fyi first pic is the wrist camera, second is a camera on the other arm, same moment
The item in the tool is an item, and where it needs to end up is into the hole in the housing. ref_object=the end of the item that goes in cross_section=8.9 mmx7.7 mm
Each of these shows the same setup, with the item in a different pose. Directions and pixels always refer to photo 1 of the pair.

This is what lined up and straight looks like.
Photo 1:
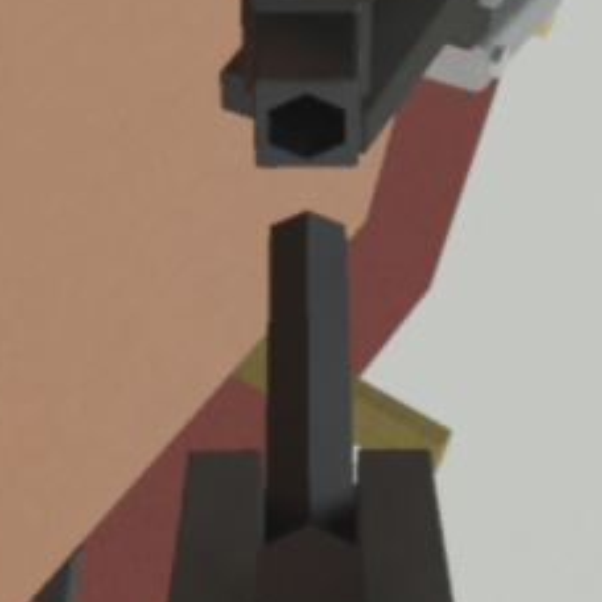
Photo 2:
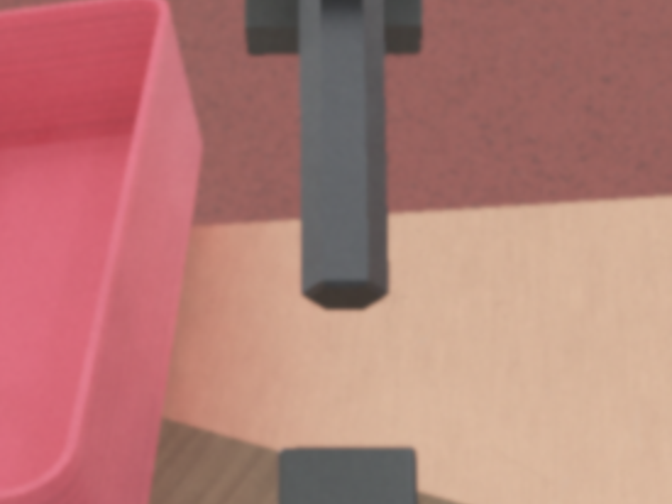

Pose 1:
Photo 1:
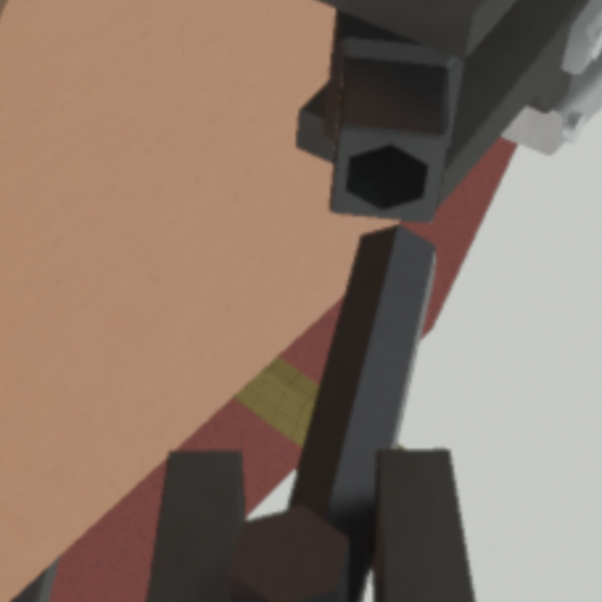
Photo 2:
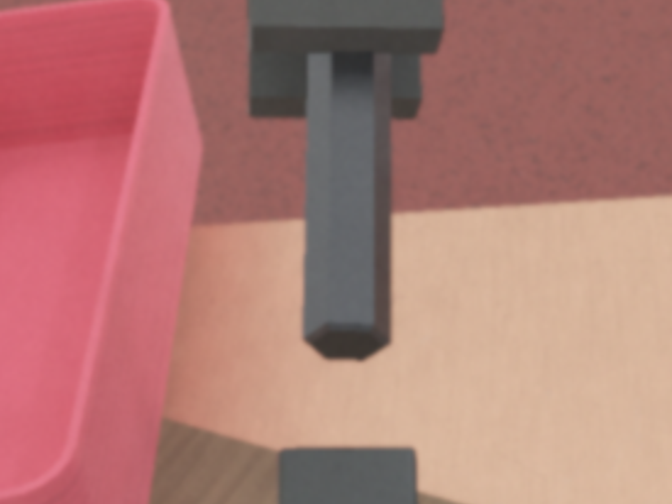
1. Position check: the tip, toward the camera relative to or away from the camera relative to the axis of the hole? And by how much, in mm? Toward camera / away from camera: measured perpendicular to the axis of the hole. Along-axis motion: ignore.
0.0 mm

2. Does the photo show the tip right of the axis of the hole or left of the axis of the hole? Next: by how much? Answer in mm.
Right, 1.6 mm

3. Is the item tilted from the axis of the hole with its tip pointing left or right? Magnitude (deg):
Right, 7°

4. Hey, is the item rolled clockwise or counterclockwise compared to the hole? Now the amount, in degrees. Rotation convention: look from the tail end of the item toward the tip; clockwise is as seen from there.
Counterclockwise, 4°

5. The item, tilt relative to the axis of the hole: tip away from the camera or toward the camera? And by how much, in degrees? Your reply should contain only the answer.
Away, 2°

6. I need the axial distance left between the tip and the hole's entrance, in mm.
11.1 mm

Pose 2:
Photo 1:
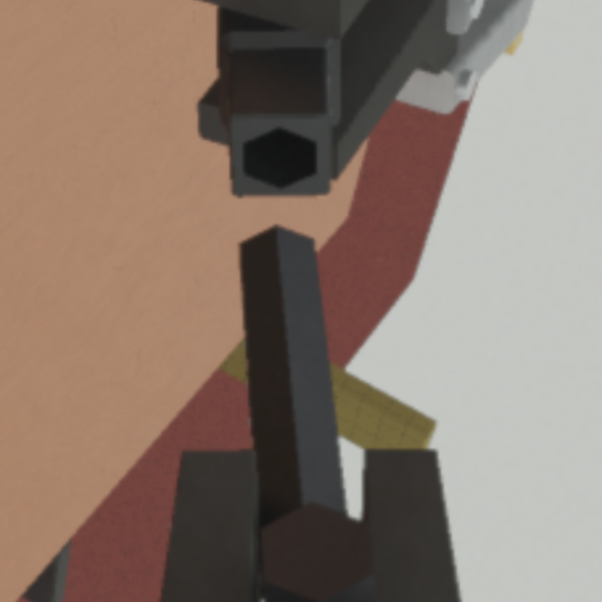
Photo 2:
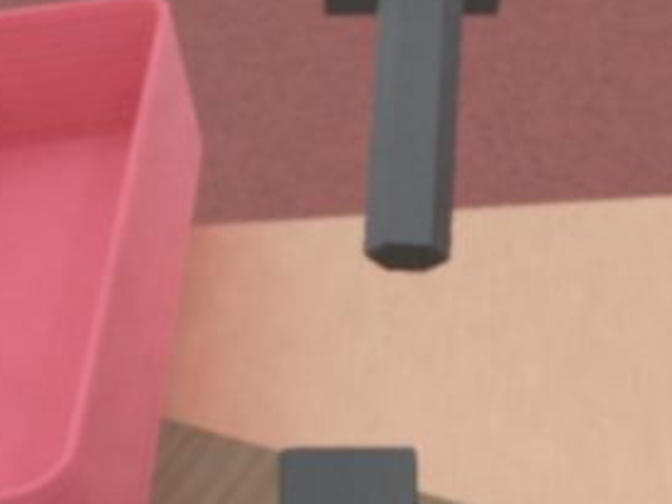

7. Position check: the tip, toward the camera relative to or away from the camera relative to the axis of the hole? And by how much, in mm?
Toward, 6.2 mm

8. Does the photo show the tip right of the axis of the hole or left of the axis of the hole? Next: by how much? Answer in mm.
Left, 0.5 mm

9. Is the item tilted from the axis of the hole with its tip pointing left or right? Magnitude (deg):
Left, 3°

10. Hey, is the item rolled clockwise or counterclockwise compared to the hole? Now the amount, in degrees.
0°

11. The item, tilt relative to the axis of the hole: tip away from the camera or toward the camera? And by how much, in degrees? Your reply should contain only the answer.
Away, 4°

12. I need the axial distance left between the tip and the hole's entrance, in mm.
20.7 mm
